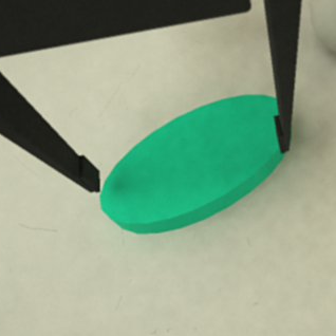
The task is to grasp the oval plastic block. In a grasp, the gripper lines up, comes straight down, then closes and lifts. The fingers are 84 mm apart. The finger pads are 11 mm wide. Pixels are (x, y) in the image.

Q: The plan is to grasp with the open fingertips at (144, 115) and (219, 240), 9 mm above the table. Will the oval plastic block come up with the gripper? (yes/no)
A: yes
